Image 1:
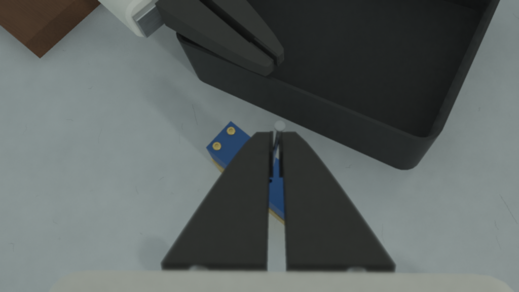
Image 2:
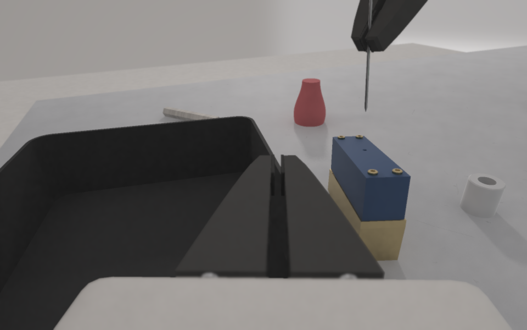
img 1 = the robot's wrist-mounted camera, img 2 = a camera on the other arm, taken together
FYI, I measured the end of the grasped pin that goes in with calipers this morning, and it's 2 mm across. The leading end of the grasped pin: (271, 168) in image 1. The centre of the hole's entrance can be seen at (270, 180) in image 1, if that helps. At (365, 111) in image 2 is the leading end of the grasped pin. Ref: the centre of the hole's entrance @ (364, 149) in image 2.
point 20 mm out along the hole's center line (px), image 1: (269, 173)
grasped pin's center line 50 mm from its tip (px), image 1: (276, 143)
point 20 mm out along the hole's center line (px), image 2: (367, 122)
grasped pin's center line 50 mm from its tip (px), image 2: (369, 31)
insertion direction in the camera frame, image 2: [0.02, 0.93, 0.36]
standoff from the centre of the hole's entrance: 26.9 mm
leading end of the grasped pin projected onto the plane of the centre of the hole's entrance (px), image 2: (362, 150)
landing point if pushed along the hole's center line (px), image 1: (271, 178)
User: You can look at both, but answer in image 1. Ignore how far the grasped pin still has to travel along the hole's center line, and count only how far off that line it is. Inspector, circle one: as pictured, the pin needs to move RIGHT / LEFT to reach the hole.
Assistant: Left
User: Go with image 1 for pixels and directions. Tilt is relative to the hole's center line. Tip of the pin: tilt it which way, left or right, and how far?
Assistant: 3° to the right
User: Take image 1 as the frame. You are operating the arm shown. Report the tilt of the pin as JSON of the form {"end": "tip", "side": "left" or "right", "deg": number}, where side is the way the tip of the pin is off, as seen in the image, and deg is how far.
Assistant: {"end": "tip", "side": "left", "deg": 3}
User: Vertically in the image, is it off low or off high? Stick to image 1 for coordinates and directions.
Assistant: High
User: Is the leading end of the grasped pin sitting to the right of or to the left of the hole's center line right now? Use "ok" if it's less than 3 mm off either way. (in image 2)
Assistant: ok
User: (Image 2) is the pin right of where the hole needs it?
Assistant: no
